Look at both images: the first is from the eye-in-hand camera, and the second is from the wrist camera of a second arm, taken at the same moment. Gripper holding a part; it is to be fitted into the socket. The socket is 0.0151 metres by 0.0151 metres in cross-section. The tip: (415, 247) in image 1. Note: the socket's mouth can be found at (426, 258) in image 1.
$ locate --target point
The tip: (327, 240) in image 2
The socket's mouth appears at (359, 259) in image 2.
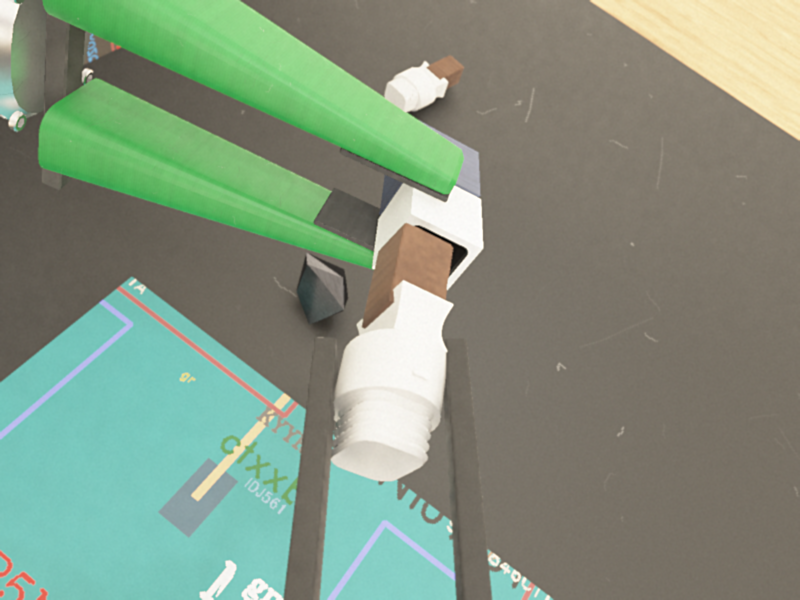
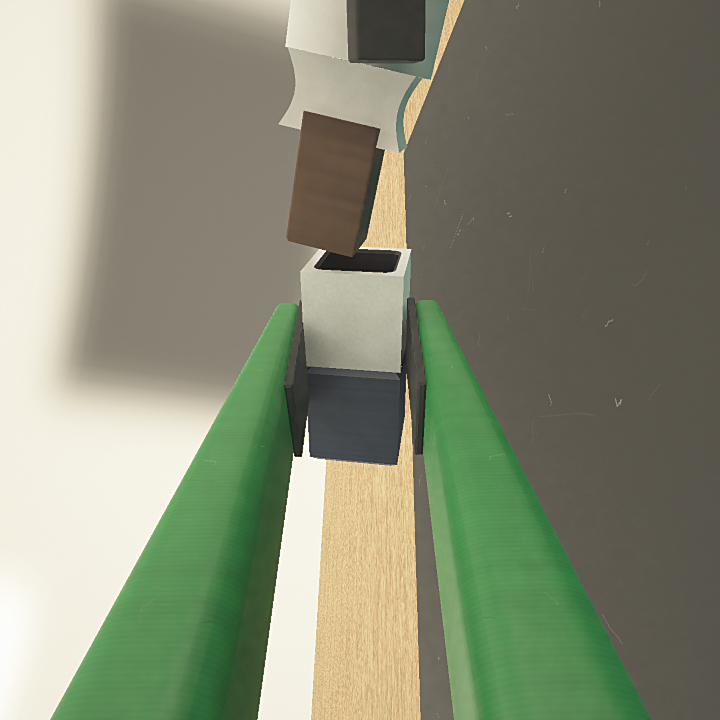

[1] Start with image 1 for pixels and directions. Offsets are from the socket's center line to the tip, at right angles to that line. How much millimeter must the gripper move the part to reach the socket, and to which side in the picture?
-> 3 mm to the right
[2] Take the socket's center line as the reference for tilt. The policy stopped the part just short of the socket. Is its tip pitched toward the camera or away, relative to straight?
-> Its tip is pitched toward the camera.
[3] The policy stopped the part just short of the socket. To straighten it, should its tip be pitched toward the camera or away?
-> Its tip should be pitched away from the camera.
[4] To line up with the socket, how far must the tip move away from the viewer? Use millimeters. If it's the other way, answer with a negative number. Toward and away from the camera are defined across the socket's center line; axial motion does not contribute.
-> 7
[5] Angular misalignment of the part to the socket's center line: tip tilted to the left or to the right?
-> right
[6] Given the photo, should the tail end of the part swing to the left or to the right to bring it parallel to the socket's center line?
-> right
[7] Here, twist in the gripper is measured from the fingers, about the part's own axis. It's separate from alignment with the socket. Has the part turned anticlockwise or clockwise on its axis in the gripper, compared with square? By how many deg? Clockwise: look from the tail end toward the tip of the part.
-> clockwise, 29.1°
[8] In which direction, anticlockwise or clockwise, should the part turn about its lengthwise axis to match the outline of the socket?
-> anticlockwise
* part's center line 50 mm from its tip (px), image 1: (379, 443)
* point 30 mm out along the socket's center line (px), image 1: (421, 348)
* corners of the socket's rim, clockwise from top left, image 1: (415, 225), (468, 251), (436, 289), (385, 265)
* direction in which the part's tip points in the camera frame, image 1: [0.15, -0.80, 0.58]
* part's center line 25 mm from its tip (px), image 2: (351, 102)
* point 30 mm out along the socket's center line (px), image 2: (359, 99)
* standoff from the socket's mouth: 5 mm
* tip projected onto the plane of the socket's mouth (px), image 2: (328, 266)
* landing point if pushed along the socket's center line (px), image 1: (416, 234)
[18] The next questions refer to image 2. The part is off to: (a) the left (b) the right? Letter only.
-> a
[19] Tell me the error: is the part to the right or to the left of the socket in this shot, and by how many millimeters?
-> To the left, 6 millimeters
